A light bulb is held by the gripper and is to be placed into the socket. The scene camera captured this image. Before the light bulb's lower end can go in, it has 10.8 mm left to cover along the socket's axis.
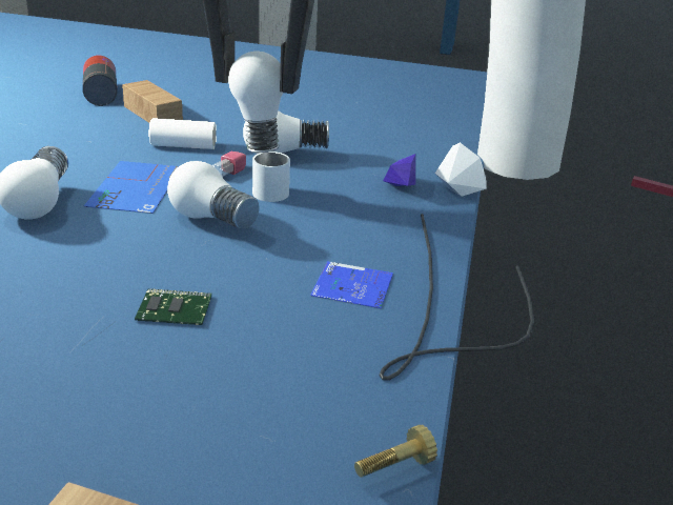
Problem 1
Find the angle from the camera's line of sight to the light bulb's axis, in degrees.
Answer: 72°

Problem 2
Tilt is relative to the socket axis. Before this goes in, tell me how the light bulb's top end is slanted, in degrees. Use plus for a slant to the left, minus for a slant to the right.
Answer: +5°

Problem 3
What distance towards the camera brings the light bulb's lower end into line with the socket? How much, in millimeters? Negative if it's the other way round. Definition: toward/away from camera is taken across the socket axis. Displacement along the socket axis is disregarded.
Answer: -3.4

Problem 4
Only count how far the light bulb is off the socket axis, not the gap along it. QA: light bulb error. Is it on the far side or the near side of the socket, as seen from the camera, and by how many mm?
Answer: Near side, 3.4 mm

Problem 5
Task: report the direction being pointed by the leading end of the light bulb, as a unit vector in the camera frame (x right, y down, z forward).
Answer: [0.04, 0.90, 0.44]

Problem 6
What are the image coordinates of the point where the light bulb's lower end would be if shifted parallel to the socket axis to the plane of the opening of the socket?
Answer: (263, 160)

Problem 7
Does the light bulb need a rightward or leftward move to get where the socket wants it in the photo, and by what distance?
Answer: Rightward, 6.7 mm

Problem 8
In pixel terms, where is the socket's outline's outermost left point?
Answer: (254, 158)

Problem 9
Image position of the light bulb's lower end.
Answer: (263, 148)

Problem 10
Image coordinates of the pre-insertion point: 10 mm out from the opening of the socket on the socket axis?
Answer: (271, 147)

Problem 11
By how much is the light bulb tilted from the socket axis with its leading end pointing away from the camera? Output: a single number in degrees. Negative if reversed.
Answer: -5

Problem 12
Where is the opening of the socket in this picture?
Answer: (271, 159)
